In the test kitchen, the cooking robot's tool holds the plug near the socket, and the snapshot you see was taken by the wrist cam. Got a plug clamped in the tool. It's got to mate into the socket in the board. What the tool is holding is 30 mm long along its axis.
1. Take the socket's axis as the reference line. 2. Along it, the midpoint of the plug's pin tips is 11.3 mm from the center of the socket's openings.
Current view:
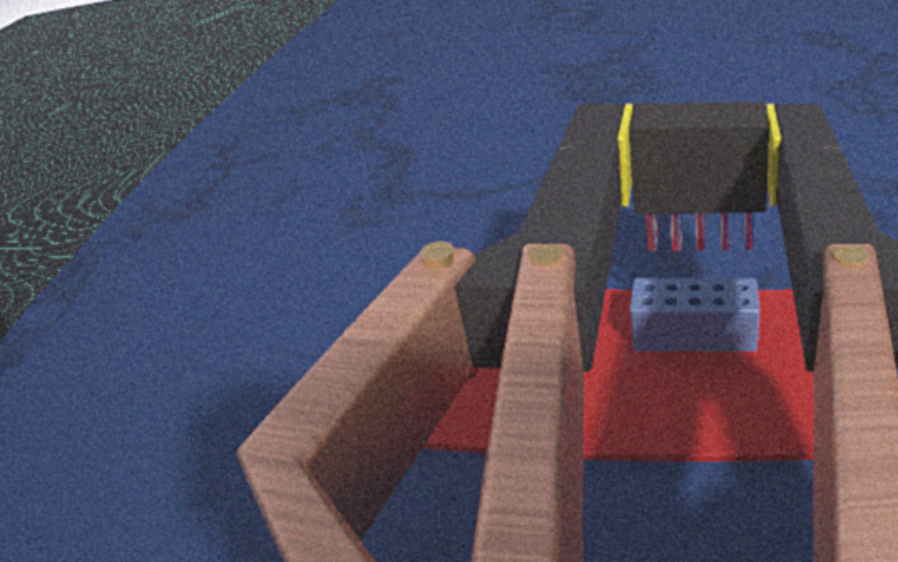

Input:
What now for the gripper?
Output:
Tilt the plug's back end 2° away from the viewer, pivoting on its bottom. Shift the plug 1.3 mm to the left and 3.5 mm toward the viewer. Then push it straight in.
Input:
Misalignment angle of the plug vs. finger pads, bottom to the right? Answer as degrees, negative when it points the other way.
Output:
1
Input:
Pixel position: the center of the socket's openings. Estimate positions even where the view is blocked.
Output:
(695, 293)
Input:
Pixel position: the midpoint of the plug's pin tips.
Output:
(700, 241)
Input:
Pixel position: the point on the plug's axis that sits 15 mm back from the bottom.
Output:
(699, 180)
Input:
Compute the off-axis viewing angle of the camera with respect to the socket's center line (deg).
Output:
53°
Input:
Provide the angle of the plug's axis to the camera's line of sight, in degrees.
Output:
55°
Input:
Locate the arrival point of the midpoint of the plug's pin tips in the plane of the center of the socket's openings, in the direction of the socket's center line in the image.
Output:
(700, 283)
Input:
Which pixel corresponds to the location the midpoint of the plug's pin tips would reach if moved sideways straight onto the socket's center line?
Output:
(694, 250)
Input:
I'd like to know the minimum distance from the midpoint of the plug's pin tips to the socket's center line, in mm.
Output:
3.8 mm
